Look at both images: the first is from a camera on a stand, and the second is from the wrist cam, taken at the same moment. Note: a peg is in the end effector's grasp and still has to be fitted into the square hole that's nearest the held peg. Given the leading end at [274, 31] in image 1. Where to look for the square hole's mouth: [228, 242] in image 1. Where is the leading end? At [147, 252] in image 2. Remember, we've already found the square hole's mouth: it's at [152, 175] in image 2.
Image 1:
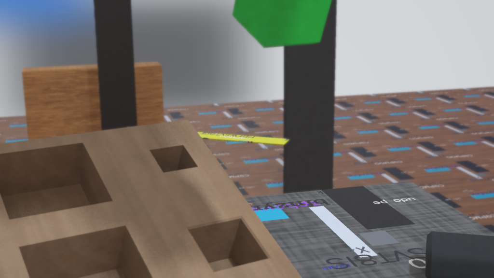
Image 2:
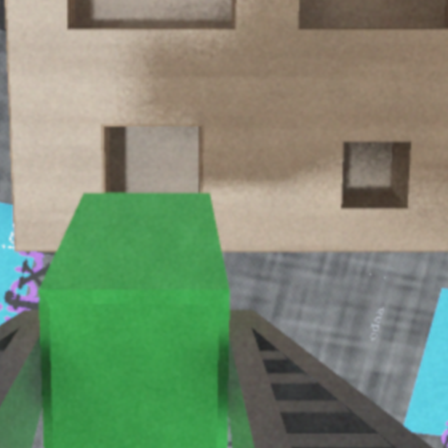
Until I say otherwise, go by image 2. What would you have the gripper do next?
It's lined up and straight, so push it straight in.
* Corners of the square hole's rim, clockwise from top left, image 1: [188, 228], [241, 217], [268, 256], [214, 270]
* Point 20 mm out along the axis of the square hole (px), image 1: [237, 202]
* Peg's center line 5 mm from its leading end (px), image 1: [278, 17]
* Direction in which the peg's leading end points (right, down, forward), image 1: [-0.19, 0.81, 0.56]
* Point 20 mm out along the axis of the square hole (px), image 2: [150, 188]
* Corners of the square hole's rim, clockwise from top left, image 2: [103, 127], [200, 127], [200, 222], [105, 222]
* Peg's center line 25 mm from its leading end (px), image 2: [143, 291]
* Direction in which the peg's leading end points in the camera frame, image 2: [0.00, -0.25, 0.97]
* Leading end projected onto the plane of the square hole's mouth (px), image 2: [155, 172]
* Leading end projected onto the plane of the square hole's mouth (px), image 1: [225, 241]
